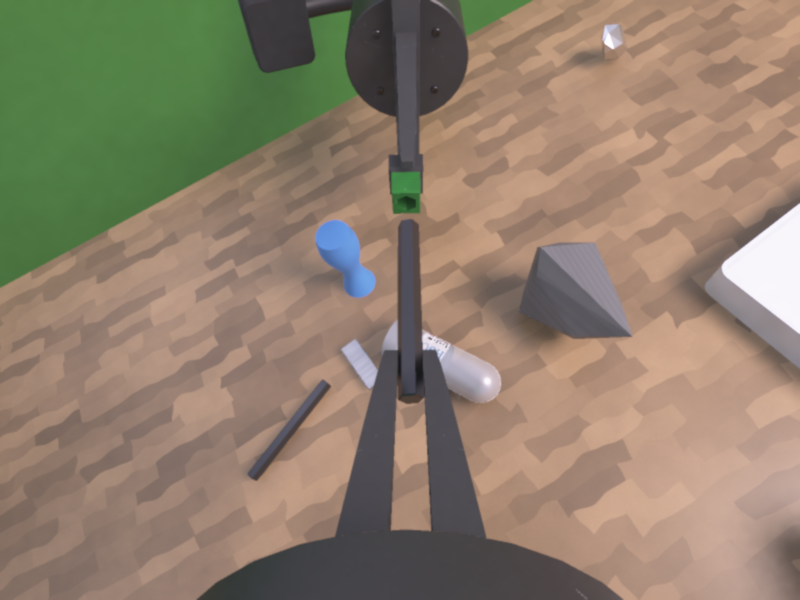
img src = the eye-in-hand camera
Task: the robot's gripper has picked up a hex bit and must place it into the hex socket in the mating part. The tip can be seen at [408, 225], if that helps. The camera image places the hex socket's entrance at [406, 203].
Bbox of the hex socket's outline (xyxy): [396, 196, 416, 210]
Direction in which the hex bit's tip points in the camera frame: [0.00, -0.83, 0.56]
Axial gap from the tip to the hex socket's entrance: 11 mm
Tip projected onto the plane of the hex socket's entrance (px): [408, 205]
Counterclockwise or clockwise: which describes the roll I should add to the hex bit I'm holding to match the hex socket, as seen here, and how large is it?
Counterclockwise, 21°.
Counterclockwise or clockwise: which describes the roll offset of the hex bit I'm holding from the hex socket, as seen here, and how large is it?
Clockwise, 21°.
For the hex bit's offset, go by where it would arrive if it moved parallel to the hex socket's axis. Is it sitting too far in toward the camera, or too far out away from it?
Too far out away from it
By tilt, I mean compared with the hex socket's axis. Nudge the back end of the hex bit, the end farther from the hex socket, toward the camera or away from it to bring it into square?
Away from it
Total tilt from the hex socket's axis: 3°
